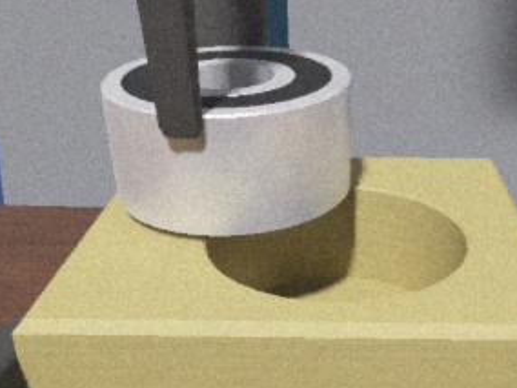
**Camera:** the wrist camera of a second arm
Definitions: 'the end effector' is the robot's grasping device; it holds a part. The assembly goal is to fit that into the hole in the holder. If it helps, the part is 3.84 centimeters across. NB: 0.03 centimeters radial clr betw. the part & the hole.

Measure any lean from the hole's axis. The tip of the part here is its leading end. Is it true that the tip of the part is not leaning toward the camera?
Yes
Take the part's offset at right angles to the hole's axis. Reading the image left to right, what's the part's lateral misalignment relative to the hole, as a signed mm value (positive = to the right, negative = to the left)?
-15.7 mm
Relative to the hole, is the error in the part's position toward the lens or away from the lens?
Away from the lens
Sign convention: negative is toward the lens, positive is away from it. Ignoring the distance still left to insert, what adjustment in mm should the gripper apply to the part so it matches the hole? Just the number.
-16.5
